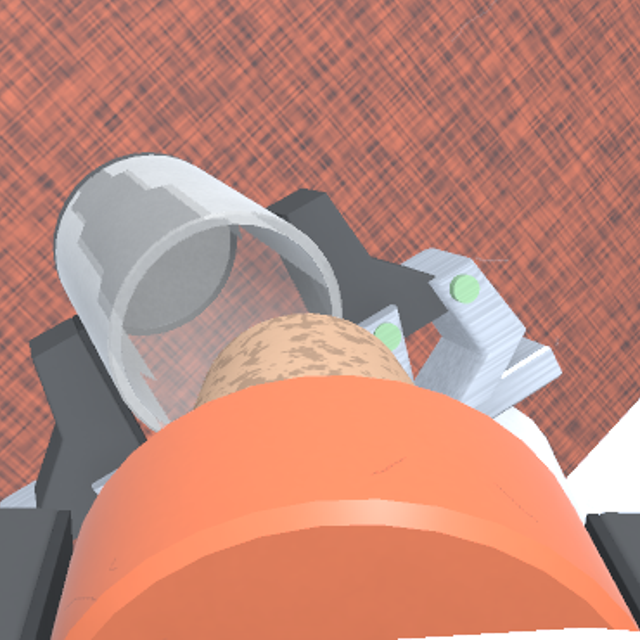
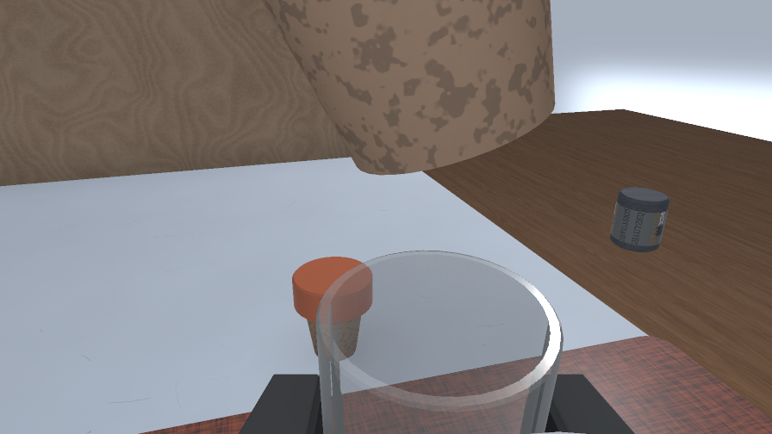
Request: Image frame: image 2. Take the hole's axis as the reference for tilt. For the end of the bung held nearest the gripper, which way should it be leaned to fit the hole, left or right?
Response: right
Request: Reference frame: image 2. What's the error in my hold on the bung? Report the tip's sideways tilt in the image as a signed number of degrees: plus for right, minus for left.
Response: 20°
